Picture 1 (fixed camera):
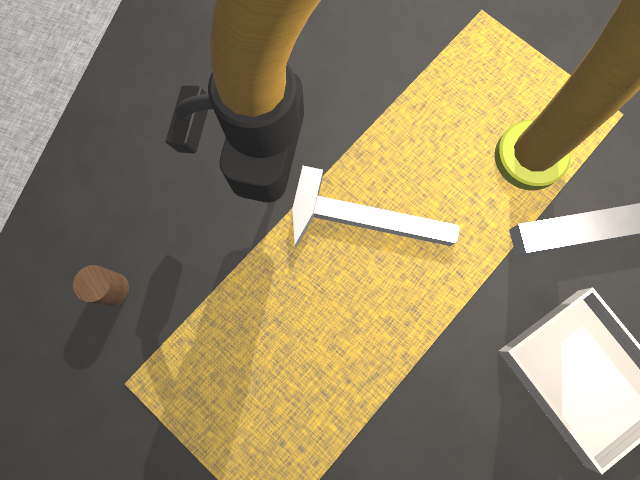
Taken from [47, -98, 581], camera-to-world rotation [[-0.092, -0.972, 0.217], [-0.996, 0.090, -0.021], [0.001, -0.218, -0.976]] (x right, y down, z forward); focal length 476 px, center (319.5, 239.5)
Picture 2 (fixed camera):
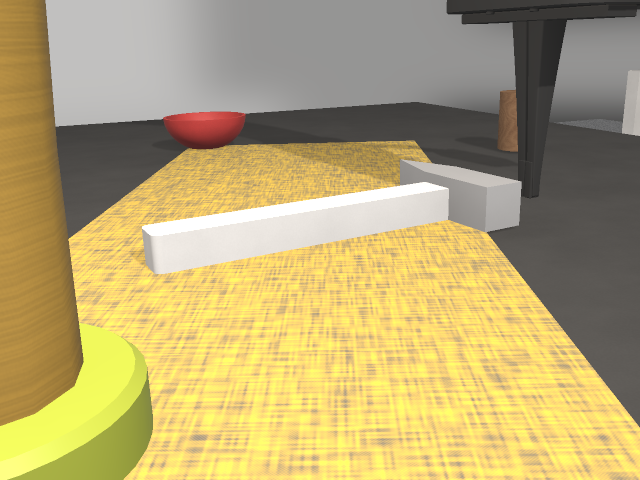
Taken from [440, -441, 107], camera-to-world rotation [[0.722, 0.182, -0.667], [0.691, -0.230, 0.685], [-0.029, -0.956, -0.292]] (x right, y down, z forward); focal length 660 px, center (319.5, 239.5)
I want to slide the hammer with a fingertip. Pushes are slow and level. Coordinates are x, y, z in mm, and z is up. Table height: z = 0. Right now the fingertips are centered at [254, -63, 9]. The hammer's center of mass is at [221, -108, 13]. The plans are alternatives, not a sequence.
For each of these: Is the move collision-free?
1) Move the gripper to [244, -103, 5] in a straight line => No.
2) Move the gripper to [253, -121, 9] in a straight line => No.
